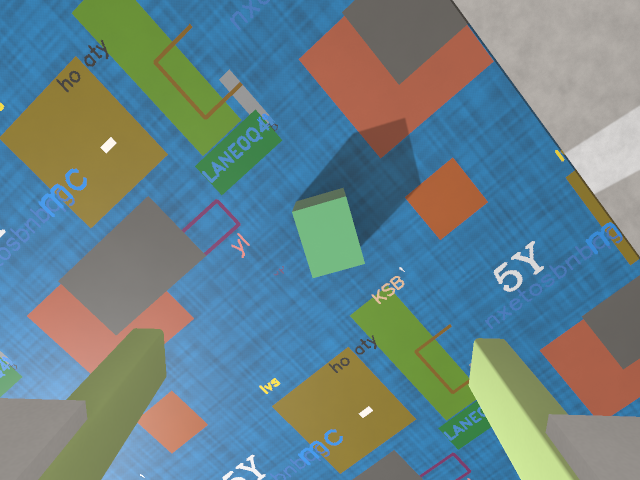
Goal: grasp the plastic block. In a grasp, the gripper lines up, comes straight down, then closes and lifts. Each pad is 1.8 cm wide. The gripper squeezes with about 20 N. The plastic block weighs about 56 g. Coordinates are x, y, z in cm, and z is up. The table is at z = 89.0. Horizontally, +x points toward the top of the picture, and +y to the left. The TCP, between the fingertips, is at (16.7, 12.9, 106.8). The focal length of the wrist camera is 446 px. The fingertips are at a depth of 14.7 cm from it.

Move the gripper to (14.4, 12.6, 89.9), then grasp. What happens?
It slips out as the fingers close.

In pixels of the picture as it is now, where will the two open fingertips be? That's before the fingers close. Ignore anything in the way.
(256, 265) and (397, 269)
